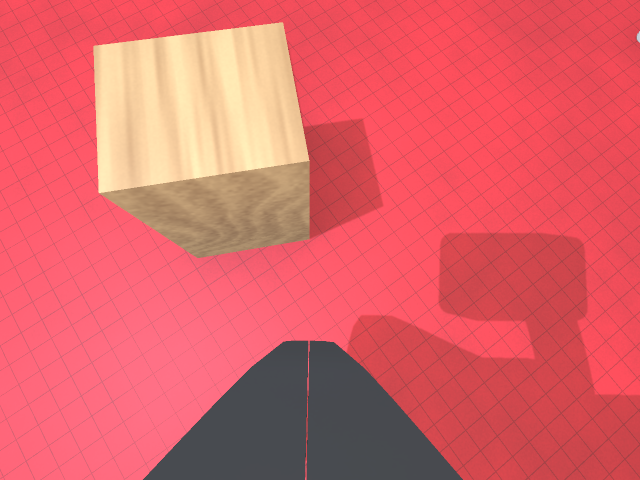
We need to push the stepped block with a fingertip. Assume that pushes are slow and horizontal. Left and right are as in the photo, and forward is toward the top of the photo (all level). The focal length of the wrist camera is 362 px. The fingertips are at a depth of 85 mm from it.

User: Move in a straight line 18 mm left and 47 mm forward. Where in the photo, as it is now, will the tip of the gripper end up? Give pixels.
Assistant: [243, 164]

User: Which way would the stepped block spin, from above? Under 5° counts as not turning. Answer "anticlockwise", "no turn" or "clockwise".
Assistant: no turn

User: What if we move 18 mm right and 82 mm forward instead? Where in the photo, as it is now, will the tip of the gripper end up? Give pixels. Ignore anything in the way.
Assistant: [371, 55]

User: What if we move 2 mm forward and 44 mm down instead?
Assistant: [309, 335]

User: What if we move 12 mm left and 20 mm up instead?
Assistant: [245, 350]

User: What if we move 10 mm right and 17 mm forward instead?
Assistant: [348, 276]

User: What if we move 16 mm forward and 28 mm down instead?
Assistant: [309, 291]

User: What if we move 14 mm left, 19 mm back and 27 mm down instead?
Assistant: [259, 410]
